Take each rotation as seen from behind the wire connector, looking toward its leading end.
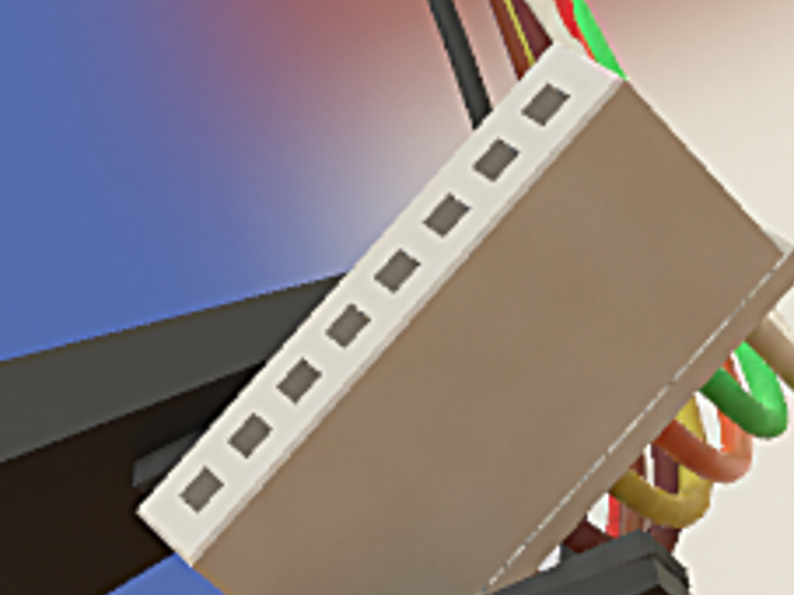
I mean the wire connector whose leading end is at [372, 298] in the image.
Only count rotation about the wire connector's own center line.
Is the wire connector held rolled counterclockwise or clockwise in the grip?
clockwise
